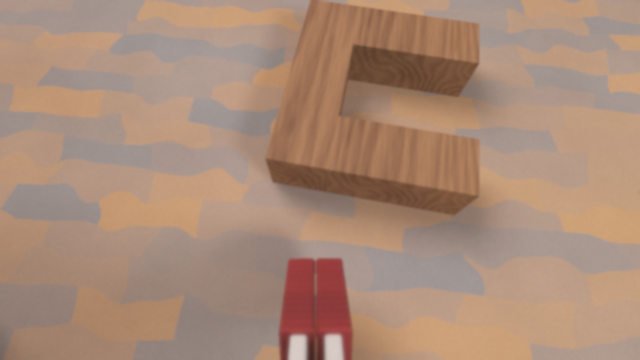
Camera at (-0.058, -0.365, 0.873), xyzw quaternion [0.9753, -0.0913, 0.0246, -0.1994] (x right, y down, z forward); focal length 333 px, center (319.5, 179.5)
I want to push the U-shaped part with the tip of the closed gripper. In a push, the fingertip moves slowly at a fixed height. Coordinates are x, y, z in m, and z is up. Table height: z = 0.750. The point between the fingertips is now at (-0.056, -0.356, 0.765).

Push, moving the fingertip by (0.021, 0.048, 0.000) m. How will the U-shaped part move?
It slides along with almost no turn.

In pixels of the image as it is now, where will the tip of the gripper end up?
(348, 143)
